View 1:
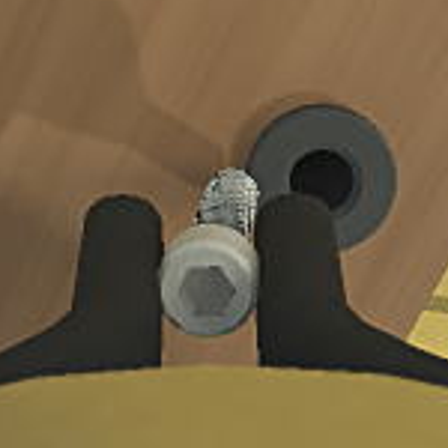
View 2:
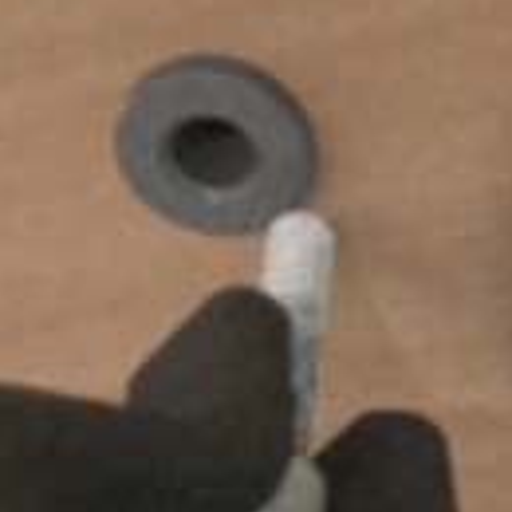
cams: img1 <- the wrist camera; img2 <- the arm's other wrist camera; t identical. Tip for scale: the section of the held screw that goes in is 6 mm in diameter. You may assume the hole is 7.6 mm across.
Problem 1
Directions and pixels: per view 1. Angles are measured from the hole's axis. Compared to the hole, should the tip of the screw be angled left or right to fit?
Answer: Left.
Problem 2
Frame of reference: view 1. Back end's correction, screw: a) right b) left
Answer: a
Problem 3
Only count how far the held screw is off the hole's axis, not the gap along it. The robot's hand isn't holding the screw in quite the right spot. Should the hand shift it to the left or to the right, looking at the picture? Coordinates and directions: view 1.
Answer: It should shift it to the right.
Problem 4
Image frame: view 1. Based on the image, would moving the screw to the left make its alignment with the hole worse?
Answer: Yes
